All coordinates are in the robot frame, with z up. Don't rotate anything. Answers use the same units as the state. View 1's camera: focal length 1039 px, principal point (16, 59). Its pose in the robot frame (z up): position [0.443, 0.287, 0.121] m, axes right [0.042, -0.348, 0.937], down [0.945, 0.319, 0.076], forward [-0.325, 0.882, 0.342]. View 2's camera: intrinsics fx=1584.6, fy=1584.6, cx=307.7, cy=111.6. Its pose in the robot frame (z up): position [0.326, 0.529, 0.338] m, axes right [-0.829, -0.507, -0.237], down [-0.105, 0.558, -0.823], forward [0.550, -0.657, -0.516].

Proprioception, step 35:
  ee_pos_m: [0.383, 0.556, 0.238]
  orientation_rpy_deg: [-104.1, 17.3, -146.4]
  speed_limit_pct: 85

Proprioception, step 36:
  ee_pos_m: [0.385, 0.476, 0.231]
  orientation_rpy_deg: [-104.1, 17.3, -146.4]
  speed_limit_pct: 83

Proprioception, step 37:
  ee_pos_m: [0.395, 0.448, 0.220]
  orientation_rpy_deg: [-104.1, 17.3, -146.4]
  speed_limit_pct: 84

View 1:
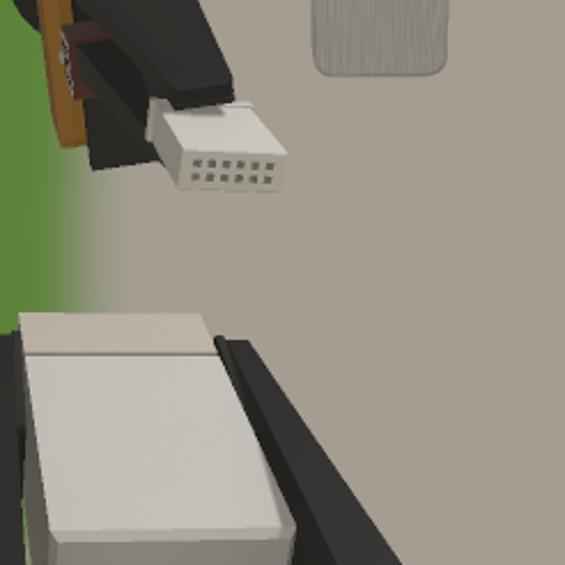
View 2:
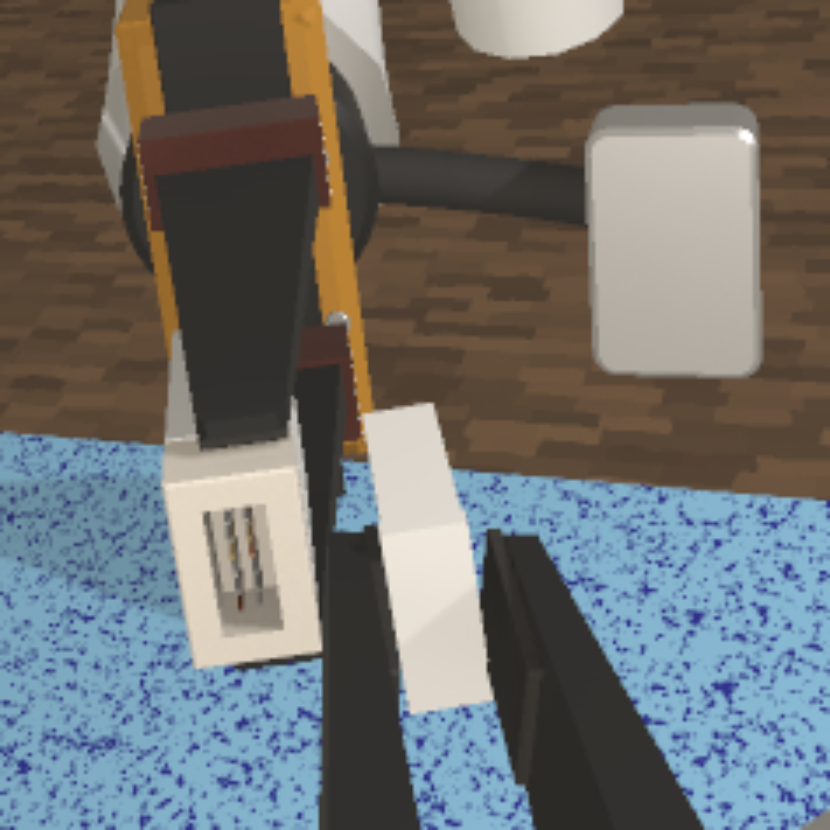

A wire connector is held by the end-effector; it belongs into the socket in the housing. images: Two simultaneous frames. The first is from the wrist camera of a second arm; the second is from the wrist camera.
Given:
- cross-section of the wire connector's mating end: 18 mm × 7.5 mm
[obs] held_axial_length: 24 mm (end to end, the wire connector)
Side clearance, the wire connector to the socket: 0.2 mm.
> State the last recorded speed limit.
84%
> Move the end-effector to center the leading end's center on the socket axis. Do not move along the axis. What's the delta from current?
[0.016, 0.018, -0.020]
